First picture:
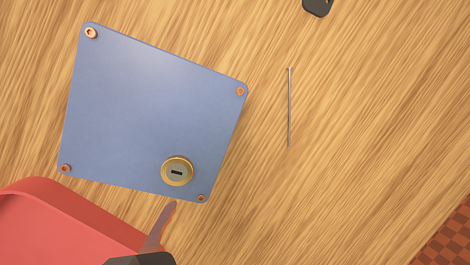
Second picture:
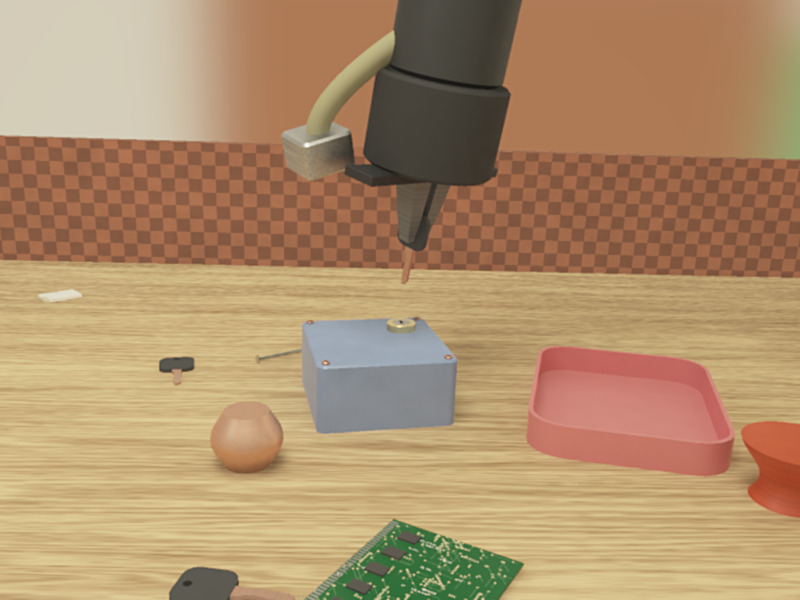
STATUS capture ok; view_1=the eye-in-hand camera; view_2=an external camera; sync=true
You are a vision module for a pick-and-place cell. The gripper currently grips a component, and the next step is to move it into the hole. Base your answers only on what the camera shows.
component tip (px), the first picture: (174, 202)
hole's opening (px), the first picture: (176, 172)
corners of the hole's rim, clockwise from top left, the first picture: (171, 169), (182, 172), (181, 175), (170, 172)
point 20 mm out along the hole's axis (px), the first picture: (170, 191)
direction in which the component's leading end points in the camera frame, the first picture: [0.02, -0.30, 0.95]
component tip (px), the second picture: (403, 283)
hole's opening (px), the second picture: (401, 322)
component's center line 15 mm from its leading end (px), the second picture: (407, 262)
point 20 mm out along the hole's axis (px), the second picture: (402, 293)
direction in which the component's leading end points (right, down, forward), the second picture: [-0.18, 0.91, 0.38]
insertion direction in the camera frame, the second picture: [-0.03, 0.96, 0.27]
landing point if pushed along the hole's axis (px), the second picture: (401, 320)
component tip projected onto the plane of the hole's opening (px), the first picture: (182, 175)
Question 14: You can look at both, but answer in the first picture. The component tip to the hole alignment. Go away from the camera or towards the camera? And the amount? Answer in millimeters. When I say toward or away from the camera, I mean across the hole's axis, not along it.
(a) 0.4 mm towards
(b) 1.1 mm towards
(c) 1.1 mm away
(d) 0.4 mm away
b
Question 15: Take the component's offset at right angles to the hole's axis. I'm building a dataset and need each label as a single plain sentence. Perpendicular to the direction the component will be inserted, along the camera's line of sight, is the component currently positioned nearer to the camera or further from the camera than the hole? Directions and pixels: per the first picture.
It is positioned further from the camera.
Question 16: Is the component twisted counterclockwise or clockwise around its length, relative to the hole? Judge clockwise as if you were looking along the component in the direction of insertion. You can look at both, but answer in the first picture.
counterclockwise
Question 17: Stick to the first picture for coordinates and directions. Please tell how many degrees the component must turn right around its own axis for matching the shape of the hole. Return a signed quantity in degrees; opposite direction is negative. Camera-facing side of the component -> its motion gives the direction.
32
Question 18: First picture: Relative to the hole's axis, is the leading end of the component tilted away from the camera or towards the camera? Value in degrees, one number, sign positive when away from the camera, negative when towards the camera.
-7
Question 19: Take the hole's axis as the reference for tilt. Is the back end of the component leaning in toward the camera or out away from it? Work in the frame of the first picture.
away
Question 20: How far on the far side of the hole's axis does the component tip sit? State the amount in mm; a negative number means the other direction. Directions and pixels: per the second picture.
3.6
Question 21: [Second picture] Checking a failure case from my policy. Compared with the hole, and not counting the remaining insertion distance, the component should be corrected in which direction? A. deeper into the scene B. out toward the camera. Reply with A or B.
B
